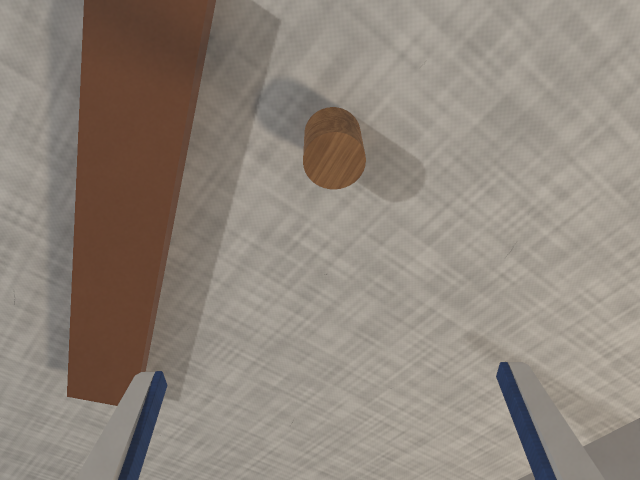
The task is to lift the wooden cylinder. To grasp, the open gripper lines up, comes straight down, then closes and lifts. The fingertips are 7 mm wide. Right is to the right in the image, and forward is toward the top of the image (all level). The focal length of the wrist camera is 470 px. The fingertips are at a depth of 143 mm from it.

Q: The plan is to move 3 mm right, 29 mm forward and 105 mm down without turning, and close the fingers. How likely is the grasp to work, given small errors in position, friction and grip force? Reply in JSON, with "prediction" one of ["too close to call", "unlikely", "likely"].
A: {"prediction": "likely"}

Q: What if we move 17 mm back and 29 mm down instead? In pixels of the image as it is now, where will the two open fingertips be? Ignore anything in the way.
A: [194, 343] and [462, 336]

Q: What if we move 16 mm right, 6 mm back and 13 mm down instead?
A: [226, 355] and [528, 347]

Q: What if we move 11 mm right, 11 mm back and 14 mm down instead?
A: [215, 365] and [511, 357]

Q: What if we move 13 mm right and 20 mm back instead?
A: [216, 416] and [523, 408]
